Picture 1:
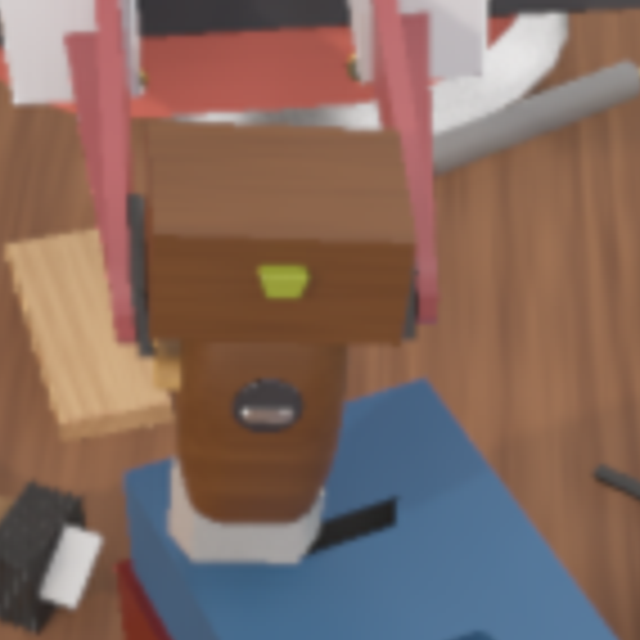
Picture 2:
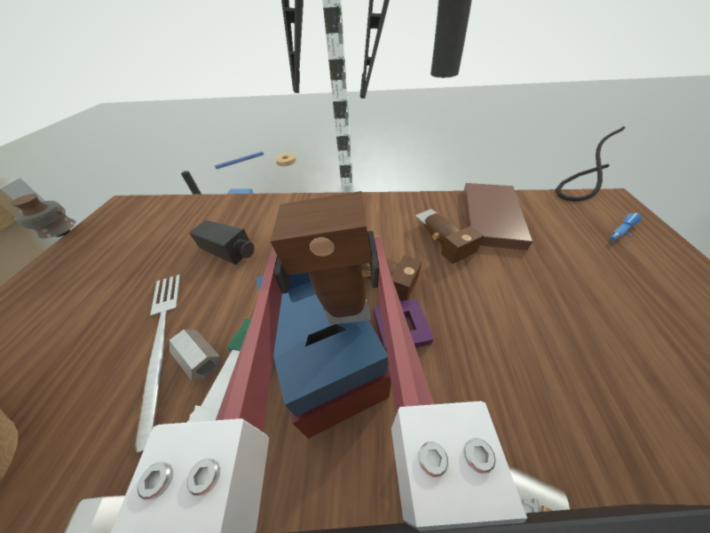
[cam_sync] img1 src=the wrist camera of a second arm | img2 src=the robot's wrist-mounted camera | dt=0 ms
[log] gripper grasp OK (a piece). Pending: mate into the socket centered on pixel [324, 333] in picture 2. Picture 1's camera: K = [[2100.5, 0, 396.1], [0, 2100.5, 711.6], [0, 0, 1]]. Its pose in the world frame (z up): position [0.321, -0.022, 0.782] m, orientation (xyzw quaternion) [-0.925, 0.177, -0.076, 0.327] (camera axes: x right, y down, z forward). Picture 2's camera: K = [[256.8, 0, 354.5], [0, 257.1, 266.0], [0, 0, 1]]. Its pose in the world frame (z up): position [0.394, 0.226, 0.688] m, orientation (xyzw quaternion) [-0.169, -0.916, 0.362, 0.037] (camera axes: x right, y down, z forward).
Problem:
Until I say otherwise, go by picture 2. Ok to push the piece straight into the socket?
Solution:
No. Swing the piece's back end 5 deg right and 3 deg closer to the camera, pivoting on its tip. Twist it 20 deg counterclockwise, as seen from its back end. Move the piece 13.6 mm left and 3.2 mm closer to the camera. Then push it straight in.
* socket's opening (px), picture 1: (338, 530)
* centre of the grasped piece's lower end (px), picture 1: (244, 549)
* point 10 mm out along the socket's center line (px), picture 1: (338, 477)
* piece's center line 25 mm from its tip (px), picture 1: (257, 412)
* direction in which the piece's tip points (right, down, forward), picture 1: [-0.12, 0.61, 0.78]
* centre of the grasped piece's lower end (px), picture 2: (350, 318)
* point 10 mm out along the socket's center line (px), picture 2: (321, 322)
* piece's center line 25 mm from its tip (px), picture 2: (340, 285)
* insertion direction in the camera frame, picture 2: [0.05, 0.68, 0.74]
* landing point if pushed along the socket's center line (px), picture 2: (350, 321)
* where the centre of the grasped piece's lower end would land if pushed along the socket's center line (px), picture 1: (245, 565)
